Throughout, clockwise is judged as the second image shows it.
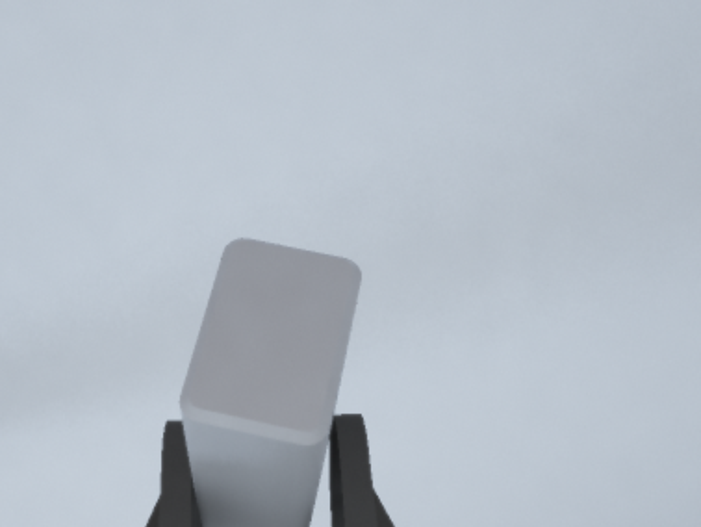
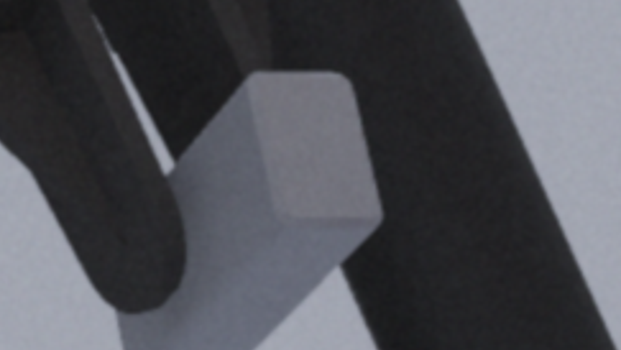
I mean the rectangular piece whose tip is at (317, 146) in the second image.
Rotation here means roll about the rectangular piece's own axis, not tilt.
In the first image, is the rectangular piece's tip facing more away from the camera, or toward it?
toward
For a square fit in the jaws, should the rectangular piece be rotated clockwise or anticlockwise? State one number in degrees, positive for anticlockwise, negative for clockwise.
+15
